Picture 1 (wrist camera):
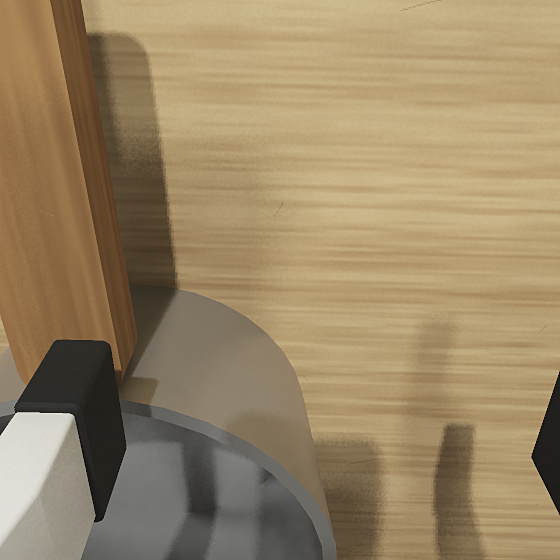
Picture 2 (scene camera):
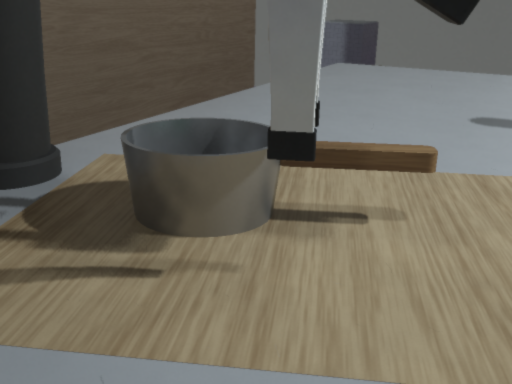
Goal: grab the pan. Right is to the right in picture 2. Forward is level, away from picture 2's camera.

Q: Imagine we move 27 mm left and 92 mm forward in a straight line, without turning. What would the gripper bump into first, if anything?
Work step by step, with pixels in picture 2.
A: Path of the gripper's tip: [296, 139] to [253, 109]
Height above the table: 70 mm to 70 mm
Nothing is in the way.
Answer: Nothing
